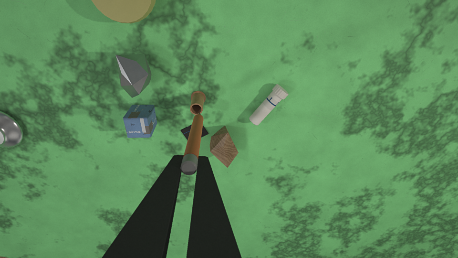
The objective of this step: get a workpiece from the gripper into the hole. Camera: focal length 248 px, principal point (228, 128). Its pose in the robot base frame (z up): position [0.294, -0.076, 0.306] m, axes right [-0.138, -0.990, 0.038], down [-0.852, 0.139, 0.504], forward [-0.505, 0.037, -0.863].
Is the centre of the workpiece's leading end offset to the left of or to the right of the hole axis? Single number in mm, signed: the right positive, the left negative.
+4.6

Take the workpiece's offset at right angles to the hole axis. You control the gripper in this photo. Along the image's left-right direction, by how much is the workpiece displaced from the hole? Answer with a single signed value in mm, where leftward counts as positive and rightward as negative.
-4.6 mm

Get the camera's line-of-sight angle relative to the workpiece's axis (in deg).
16 degrees

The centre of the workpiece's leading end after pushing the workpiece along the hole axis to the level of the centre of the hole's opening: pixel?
(200, 109)

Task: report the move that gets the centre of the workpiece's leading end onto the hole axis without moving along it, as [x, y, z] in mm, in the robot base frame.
[1.0, 4.5, 0.0]

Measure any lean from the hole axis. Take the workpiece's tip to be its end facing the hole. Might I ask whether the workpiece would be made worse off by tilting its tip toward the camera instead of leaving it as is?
No

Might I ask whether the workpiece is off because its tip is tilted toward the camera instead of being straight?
No

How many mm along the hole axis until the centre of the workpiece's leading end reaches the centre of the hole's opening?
Hard to tell at this size: about 0 to 20 mm. A closer look would settle it.

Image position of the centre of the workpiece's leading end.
(199, 113)

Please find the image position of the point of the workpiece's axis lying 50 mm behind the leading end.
(196, 127)

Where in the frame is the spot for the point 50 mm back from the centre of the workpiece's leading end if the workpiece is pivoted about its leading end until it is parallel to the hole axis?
(196, 136)

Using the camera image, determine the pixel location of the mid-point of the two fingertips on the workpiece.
(191, 157)

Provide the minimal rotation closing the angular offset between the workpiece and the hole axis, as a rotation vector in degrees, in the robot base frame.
[-3, -10, 0]

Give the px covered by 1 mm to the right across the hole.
0.8

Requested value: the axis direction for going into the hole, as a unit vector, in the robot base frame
[0.00, 0.00, -1.00]

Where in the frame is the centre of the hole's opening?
(196, 109)
